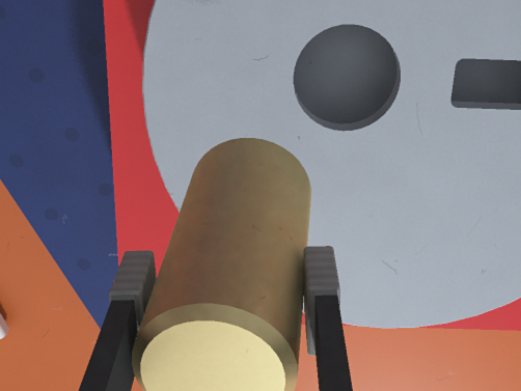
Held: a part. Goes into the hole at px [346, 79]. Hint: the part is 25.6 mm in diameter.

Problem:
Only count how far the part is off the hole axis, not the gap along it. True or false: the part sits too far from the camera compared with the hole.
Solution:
True
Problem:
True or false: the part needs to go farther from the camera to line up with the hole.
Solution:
False
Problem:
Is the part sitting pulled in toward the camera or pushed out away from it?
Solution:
Pushed out away from the camera, 12.9 mm.
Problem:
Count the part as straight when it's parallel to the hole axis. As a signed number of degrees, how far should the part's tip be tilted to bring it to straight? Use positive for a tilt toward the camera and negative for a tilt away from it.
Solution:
-7°
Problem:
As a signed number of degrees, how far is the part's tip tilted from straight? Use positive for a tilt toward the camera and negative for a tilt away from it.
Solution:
+7°
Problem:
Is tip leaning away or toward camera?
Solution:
toward
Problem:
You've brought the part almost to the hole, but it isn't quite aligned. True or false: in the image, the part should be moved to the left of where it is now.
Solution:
False
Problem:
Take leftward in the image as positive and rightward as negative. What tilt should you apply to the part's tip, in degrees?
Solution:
6°
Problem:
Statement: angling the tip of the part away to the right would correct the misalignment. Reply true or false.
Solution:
false
